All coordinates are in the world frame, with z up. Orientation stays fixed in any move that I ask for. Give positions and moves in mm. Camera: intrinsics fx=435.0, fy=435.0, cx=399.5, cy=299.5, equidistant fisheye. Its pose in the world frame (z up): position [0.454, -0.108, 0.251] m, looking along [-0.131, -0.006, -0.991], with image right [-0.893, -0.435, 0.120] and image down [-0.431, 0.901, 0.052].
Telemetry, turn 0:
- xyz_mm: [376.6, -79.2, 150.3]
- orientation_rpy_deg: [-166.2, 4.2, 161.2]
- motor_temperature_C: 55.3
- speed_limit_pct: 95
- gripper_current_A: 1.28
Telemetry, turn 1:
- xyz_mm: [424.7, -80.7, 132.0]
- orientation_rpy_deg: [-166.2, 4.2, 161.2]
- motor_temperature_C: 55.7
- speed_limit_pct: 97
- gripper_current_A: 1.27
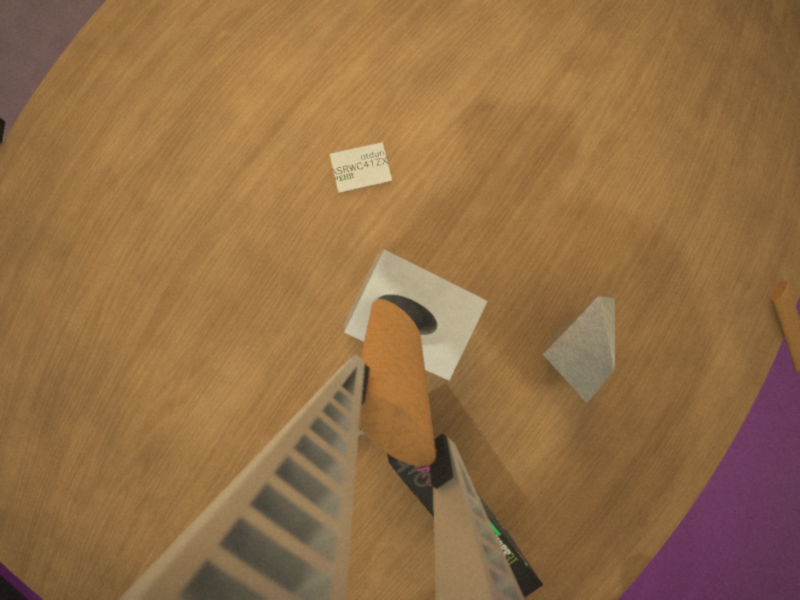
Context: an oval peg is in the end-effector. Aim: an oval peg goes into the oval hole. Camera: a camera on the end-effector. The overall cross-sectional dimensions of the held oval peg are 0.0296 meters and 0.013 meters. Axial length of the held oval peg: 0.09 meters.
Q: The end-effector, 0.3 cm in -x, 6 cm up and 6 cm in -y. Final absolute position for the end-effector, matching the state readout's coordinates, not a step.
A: [421.7, -140.7, 192.0]
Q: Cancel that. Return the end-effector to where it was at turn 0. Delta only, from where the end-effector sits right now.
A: [-48.1, 1.5, 18.3]
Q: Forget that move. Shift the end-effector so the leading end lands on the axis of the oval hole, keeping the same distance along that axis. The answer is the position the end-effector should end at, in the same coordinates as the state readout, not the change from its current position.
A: [421.7, -86.2, 132.0]
